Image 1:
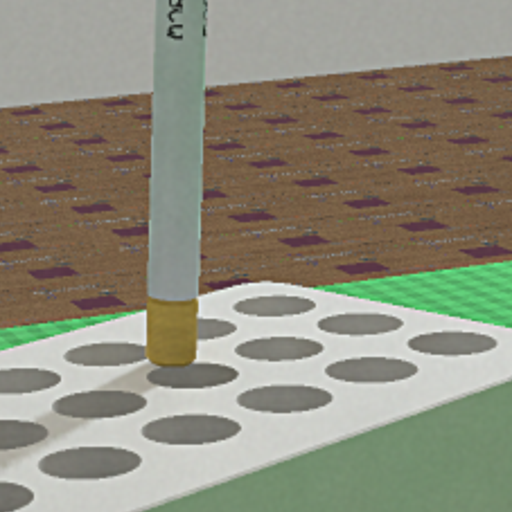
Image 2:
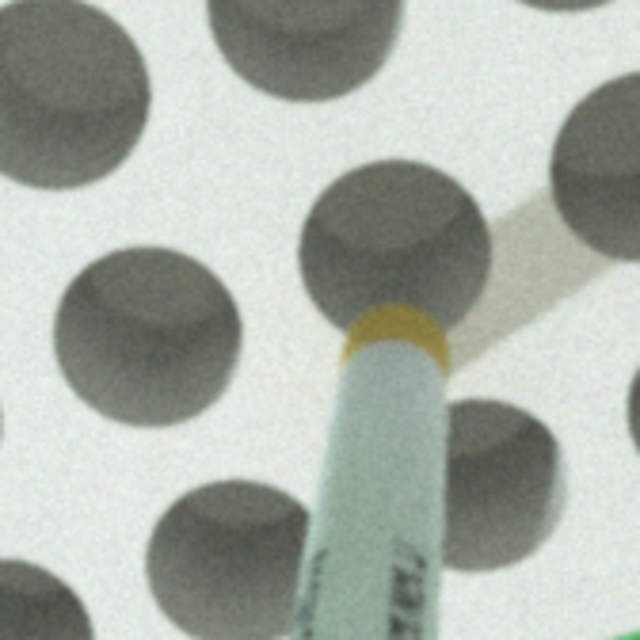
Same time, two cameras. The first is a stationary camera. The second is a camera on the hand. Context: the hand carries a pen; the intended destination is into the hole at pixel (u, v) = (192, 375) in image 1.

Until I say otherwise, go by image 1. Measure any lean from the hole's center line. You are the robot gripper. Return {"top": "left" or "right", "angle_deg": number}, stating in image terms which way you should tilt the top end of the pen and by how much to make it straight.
{"top": "left", "angle_deg": 4}
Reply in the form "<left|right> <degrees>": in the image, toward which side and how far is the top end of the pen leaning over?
right 4
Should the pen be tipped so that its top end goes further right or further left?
left
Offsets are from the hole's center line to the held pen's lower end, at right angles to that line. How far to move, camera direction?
7.9 mm toward the camera.
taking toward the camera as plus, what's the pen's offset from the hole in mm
-7.9 mm
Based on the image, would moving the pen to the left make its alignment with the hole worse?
Yes
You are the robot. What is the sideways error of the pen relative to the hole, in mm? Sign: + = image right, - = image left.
-3.7 mm
